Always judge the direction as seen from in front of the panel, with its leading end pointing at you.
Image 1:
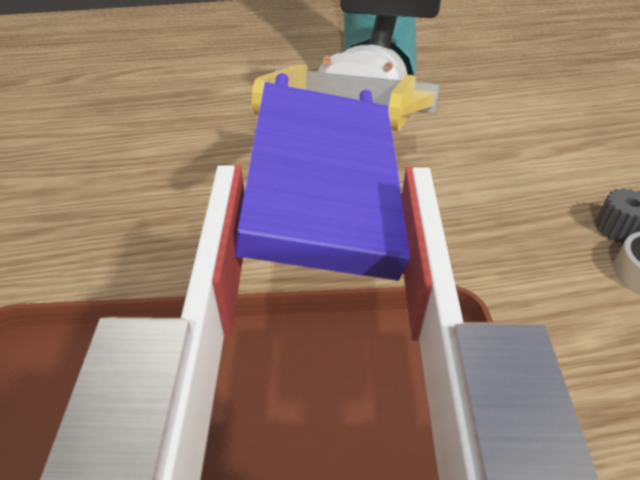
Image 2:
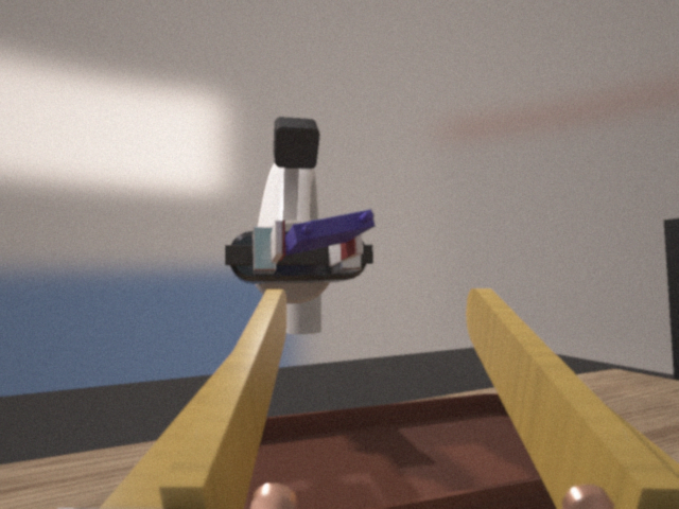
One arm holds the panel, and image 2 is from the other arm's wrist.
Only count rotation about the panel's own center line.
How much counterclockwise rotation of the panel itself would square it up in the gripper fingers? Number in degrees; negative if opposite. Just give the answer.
-12
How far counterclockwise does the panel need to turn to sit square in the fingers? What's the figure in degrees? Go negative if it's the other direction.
-12
